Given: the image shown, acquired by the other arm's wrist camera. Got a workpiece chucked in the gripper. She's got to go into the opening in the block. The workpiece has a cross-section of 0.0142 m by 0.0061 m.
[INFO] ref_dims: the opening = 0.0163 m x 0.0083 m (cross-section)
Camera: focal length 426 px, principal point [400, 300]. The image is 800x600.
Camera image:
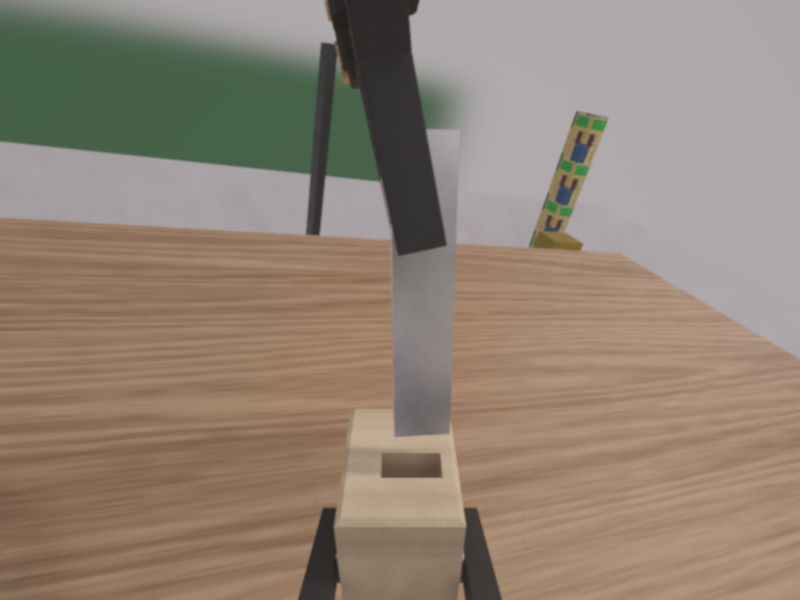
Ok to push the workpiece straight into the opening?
Not yet. Swing the workpiece's back end 12° closer to the camera, pivoting on its tip. Roll it 5° clockwise, as seen from its back end. Shift the workpiece 0.23 cm left and 0.18 cm closer to the camera. Then guide it straight in.
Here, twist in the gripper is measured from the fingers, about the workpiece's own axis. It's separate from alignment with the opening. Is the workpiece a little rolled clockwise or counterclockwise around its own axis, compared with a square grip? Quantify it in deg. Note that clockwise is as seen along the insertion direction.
2° counterclockwise
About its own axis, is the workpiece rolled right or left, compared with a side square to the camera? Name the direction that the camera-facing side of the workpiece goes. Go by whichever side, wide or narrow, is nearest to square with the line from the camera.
right
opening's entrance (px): [411, 465]
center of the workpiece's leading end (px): [420, 429]
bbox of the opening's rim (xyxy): [380, 452, 442, 478]
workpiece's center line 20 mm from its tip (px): [421, 359]
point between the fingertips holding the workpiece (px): [417, 247]
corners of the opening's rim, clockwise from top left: [381, 452], [440, 452], [442, 478], [380, 478]
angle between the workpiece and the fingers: 13°
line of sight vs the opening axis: 40°
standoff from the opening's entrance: 1.14 cm
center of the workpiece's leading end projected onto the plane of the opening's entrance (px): [419, 459]
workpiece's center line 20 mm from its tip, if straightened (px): [422, 367]
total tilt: 12°
